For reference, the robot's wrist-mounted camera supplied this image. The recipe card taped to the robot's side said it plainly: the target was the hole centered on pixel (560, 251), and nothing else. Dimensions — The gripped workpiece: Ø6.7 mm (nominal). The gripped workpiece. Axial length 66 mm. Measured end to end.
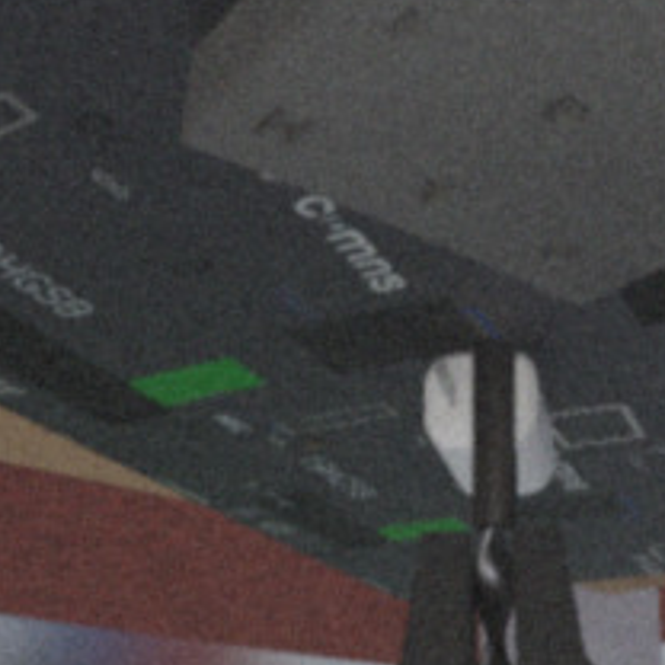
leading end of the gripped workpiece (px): (494, 344)
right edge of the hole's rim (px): (579, 250)
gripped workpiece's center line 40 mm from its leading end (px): (495, 601)
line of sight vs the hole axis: 60 degrees

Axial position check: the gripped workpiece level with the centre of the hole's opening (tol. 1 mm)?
no
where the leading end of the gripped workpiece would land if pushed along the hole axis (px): (490, 197)

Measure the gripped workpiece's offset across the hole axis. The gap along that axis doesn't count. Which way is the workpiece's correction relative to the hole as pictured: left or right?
Right

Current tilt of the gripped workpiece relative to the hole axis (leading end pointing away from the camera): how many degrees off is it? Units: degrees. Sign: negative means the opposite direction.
-2

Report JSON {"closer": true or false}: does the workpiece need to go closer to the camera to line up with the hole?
{"closer": false}

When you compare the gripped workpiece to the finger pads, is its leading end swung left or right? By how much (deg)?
right, 2 degrees
